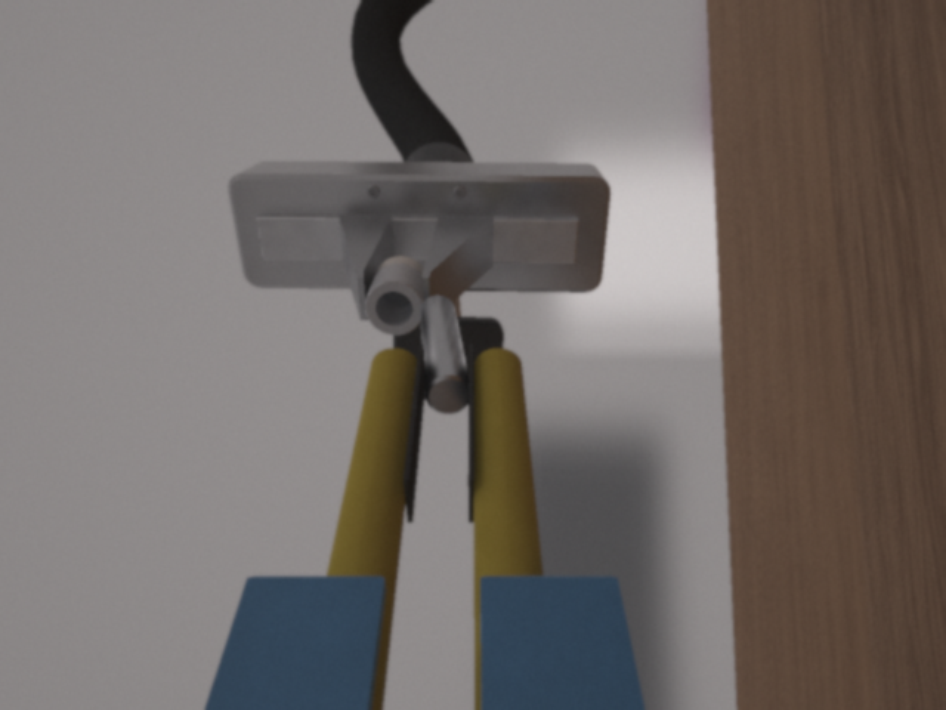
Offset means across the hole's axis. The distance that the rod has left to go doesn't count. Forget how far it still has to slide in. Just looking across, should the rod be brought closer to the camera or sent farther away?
farther away
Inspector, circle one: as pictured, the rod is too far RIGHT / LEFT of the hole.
Right
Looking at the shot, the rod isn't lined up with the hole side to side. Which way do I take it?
Left
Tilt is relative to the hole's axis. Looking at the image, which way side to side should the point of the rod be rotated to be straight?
Right
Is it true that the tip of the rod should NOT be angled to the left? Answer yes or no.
yes
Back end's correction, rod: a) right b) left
b
